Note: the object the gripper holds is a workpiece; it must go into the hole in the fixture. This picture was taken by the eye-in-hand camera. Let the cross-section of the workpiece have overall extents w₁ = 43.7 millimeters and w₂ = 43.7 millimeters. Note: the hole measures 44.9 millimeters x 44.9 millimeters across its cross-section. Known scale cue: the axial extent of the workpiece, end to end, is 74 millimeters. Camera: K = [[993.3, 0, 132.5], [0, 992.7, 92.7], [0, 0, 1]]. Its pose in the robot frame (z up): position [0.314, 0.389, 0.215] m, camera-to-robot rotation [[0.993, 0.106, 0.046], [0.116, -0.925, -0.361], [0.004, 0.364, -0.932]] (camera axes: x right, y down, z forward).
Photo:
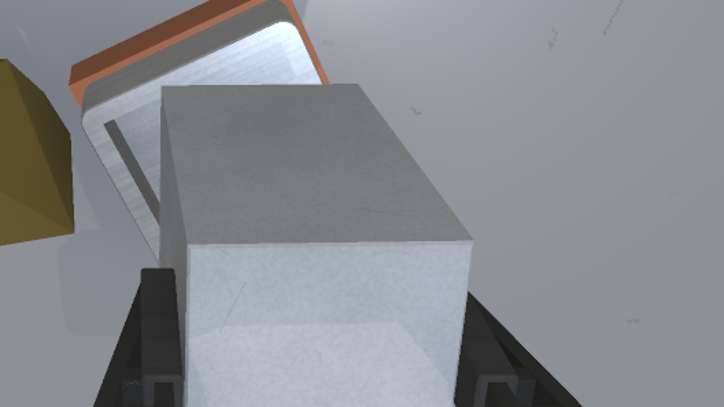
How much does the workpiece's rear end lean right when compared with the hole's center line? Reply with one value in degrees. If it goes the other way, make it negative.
2

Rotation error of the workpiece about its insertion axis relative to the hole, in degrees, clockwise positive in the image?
+26

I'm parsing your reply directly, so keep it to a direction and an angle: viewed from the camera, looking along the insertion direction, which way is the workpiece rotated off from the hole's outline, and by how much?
clockwise 26°

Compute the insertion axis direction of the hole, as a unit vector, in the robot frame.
[0.00, 0.00, -1.00]

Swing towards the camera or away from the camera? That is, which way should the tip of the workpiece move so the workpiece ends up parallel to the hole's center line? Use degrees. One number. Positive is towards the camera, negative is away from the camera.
1

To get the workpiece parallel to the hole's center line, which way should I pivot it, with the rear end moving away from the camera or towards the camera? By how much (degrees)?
1° away

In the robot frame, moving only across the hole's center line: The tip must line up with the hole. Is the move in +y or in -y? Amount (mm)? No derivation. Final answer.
1.5 mm -y

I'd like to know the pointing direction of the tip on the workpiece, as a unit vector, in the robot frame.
[-0.02, -0.03, -1.00]

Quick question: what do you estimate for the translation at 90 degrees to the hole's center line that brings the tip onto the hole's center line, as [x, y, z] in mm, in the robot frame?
[-4.7, -1.5, 0.0]
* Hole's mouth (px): (230, 163)
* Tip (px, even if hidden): (255, 174)
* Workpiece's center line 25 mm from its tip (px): (272, 224)
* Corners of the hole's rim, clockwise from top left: (103, 124), (280, 42), (354, 201), (185, 273)
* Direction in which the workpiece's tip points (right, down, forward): [-0.03, -0.33, 0.94]
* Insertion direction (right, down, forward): [0.00, -0.36, 0.93]
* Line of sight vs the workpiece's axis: 26°
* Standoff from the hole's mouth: 7.7 mm
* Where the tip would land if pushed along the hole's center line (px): (251, 159)
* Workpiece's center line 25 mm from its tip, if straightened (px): (269, 227)
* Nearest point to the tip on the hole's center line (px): (234, 177)
